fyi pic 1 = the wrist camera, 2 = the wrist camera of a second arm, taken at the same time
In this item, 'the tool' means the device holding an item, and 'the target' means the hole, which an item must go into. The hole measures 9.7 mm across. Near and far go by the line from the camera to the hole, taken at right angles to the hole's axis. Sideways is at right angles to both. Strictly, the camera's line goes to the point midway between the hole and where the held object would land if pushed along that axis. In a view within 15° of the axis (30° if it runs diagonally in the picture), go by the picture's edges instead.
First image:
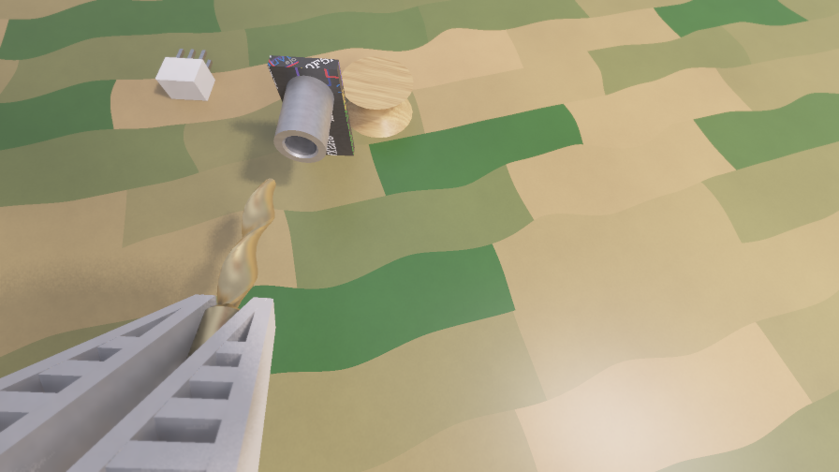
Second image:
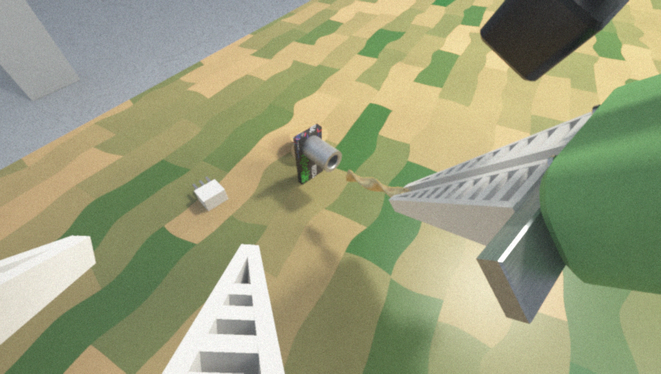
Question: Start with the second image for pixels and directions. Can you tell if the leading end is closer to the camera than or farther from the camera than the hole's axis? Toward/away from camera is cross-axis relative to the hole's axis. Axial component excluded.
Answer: closer
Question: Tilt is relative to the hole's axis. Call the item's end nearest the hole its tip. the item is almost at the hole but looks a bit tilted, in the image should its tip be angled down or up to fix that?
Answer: its tip should be angled up.
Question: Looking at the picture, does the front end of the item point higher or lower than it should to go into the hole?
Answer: lower
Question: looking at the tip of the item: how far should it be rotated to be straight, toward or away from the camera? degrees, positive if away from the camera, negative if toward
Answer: -11°
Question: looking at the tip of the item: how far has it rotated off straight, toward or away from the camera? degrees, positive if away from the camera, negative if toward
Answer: +11°
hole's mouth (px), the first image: (300, 147)
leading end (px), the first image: (268, 187)
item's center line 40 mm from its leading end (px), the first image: (225, 316)
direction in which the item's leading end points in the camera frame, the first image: [-0.07, -0.76, 0.64]
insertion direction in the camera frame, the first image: [0.01, -0.91, 0.41]
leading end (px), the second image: (348, 175)
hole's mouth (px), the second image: (333, 161)
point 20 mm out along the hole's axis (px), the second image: (355, 177)
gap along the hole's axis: 18.0 mm
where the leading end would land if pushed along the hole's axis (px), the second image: (327, 160)
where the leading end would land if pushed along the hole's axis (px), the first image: (279, 137)
